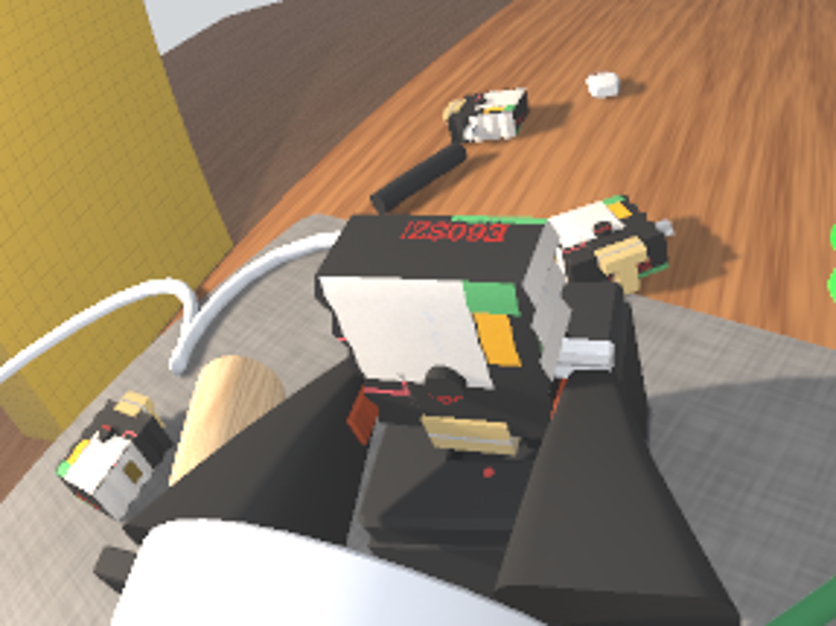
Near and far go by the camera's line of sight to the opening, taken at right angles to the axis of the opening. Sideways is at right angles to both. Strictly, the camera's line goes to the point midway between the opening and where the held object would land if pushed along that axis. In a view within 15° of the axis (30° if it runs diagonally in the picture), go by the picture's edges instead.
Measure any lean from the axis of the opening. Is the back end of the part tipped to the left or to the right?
right

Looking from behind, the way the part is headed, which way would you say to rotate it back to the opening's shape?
Counterclockwise.

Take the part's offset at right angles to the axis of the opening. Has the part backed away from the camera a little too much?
No

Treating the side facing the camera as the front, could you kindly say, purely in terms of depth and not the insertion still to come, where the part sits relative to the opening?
In front of it

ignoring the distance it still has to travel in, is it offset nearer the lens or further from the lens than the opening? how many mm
nearer the lens, 3.7 mm

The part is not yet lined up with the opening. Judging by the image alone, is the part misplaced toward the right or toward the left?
Toward the left

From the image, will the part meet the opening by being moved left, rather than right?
No

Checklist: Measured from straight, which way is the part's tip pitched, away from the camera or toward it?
The tip is pitched 5° away from the camera.
